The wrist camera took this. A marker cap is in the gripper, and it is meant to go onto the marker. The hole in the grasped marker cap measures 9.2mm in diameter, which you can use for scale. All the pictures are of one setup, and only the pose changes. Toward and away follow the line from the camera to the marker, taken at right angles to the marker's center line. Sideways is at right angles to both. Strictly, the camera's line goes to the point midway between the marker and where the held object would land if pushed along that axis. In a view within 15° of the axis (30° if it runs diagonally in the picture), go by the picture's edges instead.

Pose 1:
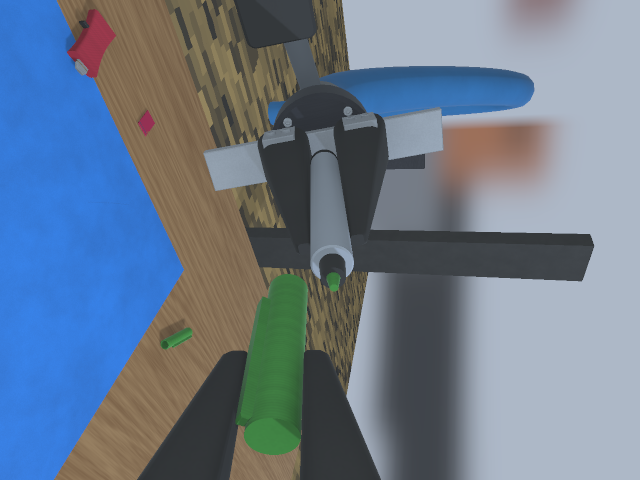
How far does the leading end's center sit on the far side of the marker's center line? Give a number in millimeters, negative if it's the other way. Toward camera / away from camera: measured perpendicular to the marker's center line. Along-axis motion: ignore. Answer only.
0
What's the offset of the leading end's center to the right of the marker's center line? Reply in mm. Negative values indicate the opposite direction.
-13
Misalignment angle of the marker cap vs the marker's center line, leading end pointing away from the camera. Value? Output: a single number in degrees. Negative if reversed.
-1
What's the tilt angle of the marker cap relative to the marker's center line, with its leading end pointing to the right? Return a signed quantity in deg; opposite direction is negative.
1
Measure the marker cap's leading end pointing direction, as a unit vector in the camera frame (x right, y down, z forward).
[0.00, -0.50, 0.87]

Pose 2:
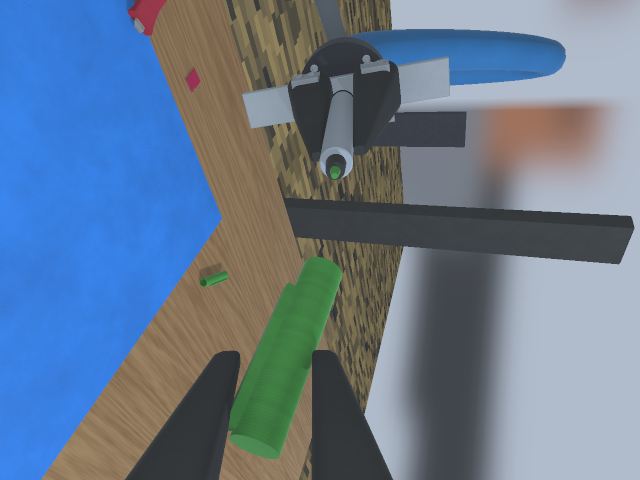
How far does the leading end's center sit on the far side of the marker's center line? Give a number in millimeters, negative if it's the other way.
2
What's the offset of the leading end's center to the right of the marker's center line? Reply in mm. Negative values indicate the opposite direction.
0
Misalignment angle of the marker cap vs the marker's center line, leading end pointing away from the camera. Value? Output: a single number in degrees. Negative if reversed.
-17
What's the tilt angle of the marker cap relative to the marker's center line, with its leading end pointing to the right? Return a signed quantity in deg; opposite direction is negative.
12
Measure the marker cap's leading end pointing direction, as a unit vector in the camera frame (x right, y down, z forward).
[0.30, -0.71, 0.64]

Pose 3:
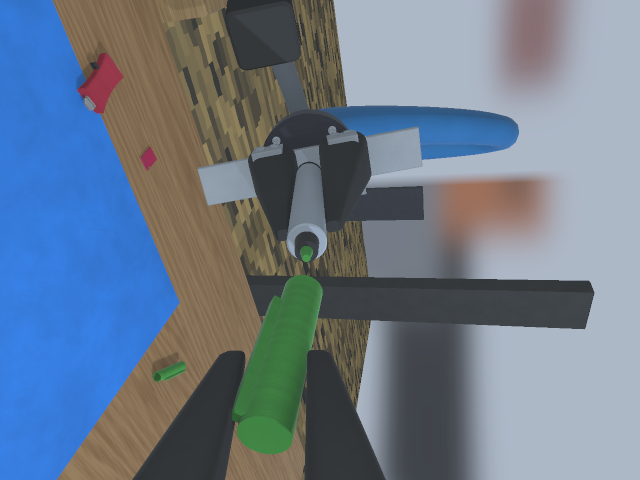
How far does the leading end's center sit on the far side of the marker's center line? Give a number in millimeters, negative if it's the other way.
4
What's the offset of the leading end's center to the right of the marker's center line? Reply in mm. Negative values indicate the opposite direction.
0
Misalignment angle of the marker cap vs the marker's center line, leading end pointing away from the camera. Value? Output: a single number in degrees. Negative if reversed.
-8
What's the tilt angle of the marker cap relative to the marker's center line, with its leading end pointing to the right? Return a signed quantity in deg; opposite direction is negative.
8
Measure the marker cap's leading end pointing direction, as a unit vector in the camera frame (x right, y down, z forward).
[0.13, -0.49, 0.86]

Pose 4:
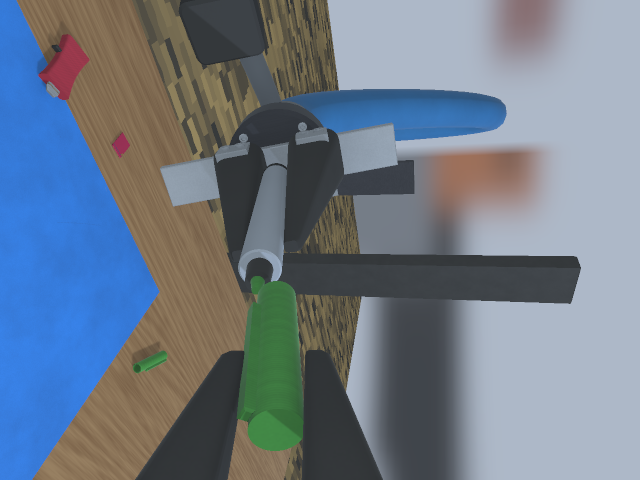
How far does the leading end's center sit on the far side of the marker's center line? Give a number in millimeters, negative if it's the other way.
1
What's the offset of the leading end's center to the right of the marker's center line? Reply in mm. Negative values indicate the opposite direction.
6
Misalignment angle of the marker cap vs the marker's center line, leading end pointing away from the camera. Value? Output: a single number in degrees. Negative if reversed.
1
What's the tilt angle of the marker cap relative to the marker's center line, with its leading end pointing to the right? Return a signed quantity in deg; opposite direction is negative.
-3
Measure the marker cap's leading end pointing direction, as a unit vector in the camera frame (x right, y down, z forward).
[-0.09, -0.42, 0.91]

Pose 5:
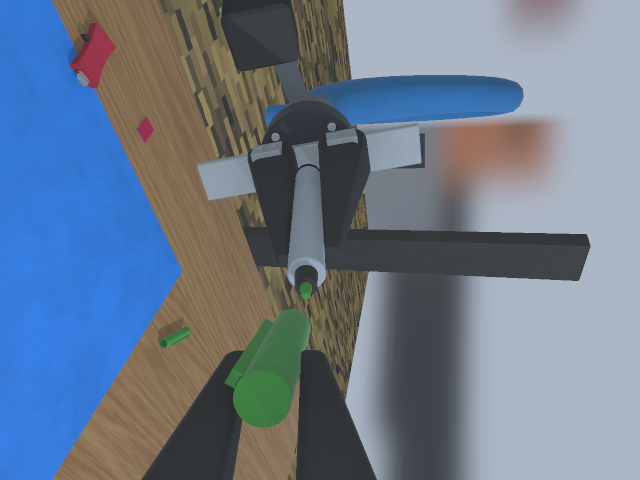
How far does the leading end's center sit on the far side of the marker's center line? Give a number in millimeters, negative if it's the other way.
-1
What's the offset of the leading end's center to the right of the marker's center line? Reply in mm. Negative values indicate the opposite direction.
-4
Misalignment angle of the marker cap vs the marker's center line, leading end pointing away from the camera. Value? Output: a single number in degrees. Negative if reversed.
24
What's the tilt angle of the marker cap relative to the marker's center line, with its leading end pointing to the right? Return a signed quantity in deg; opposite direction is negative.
5
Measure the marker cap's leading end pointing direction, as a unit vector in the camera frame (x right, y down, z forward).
[0.05, -0.09, 0.99]

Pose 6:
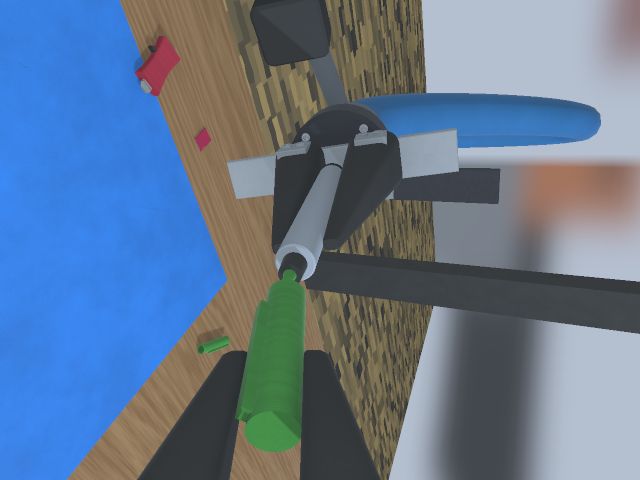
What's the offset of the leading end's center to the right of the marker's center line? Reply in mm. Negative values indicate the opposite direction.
2
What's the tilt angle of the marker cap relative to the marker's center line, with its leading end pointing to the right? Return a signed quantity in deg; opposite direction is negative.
-9
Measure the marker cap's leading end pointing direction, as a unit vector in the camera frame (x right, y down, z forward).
[-0.01, -0.43, 0.90]

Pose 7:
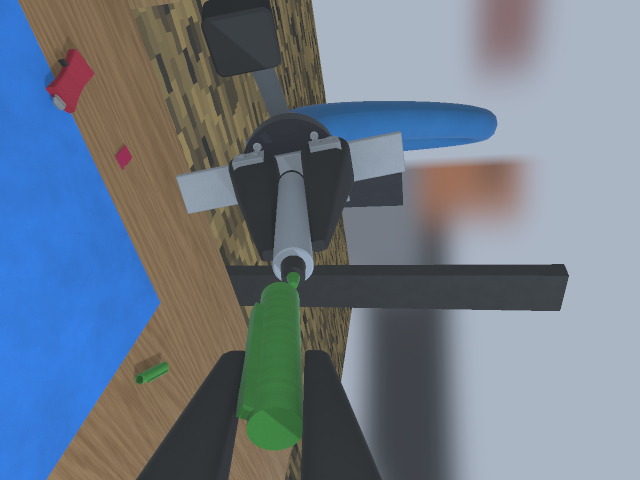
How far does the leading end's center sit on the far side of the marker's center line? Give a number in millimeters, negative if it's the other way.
0
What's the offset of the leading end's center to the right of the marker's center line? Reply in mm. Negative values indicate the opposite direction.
-4
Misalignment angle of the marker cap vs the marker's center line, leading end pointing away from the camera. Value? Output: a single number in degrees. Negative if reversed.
0
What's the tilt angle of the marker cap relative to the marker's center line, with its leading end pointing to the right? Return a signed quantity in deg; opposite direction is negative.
0
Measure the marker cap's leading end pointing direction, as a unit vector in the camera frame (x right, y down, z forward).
[-0.06, -0.40, 0.91]

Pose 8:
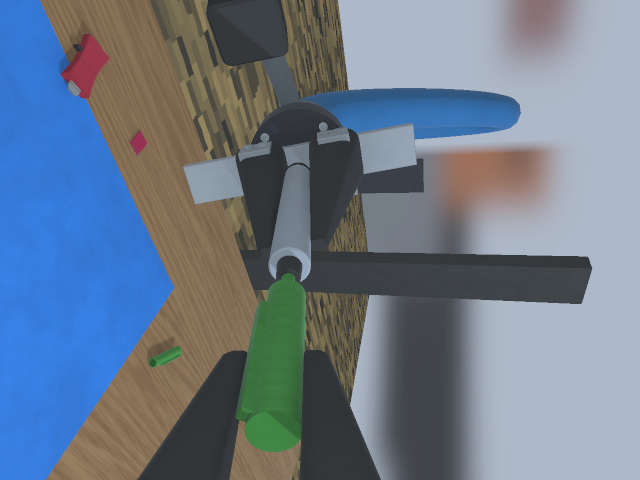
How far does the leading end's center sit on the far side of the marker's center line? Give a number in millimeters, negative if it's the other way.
0
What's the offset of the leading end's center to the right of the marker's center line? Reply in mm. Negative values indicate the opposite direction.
0
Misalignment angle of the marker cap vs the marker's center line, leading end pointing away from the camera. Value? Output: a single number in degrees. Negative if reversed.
0
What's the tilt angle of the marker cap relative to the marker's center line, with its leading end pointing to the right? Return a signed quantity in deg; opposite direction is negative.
0
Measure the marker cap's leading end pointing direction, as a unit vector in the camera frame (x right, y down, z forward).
[-0.01, -0.43, 0.90]
